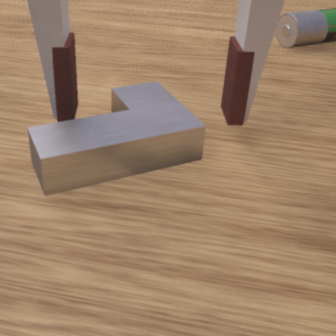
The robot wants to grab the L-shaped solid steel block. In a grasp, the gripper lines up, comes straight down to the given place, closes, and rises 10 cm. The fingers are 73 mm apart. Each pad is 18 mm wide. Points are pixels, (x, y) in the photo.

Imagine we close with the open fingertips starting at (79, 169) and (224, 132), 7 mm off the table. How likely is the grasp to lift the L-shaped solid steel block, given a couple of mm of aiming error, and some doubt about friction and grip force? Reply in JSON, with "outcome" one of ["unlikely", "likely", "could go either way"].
{"outcome": "unlikely"}
